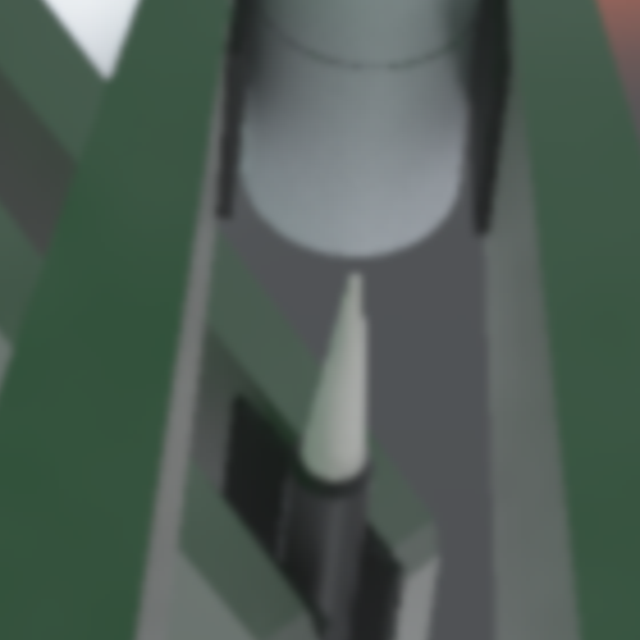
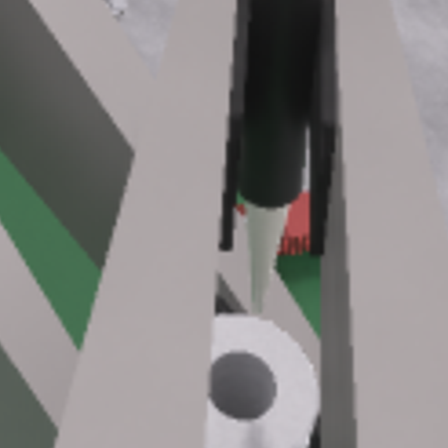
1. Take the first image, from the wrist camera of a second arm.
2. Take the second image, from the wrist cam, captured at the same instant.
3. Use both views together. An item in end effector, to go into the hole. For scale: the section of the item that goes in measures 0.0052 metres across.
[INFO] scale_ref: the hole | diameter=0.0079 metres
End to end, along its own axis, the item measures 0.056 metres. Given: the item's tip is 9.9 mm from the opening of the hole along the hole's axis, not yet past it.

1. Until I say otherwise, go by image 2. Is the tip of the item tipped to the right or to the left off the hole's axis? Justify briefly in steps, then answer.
Tip at (257, 310)
30 mm back along its center line: (277, 88)
If it were straight, that would be at (308, 105)
The difference has a component of 34.7 px to the left
At about 9.98 px/mm, that's 34.7 / 9.98 = 3.5 mm
Its rear end leans asin(3.5 / 30) = 7° that way, so its tip points to the right
So: Right
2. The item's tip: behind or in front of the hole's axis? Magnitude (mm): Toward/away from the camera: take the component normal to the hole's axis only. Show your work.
Image 2: tip at (257, 310), hole at (241, 385)
Image 1: tip at (355, 279), hole at (350, 171)
Let g be the gap along the axis, d the offset away from image 2's camera, and s the offset to the right in image 2
s ≈ -0.3 mm
In image 2 it looks 7.1 mm out along the axis: 0.58 g + 0.81 d = 7.1
In image 1 it looks 1.2 mm across the axis (right is positive): 0.82 d + 0.57 s = 1.2
Solving: g = 9.9 mm, d = 1.7 mm
So: 1.7 mm behind
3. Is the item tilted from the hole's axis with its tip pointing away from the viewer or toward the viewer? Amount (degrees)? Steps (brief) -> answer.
If it were straight, the item would be seen about 38° from end-on
It's seen about 41° from end-on
Its rear end leans 41 - 38 = 3° away from the viewer, so its tip points toward the viewer
So: 3 deg toward
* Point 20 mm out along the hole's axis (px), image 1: (334, 359)
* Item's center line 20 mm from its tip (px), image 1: (329, 483)
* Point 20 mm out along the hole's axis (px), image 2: (272, 258)
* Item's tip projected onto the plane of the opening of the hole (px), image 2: (242, 371)
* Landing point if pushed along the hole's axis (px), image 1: (364, 183)
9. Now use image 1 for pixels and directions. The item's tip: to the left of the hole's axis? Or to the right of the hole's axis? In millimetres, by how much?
1.2 mm right
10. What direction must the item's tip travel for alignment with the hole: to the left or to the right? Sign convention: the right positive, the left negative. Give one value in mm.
-1.2
